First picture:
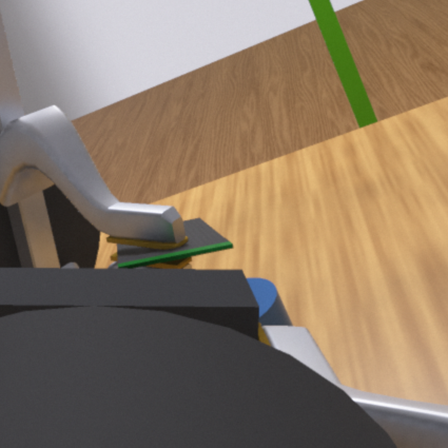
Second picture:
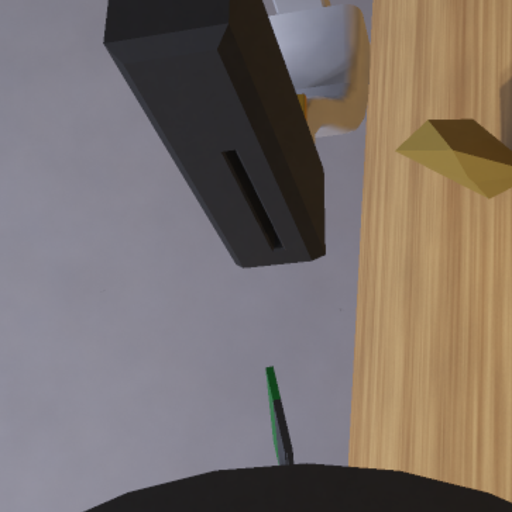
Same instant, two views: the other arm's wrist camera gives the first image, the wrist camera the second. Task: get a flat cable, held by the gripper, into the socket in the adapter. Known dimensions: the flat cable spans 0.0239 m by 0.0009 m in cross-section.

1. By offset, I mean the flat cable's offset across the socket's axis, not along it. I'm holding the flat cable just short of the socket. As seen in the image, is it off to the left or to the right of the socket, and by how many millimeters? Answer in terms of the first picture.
To the right, 9.1 mm
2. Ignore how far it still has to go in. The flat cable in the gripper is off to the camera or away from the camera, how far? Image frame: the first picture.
Away from the camera, 1.7 mm.
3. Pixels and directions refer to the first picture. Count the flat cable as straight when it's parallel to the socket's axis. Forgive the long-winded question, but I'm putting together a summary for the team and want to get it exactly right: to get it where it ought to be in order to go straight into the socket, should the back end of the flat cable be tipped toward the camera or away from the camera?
Toward
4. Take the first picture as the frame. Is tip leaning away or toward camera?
toward
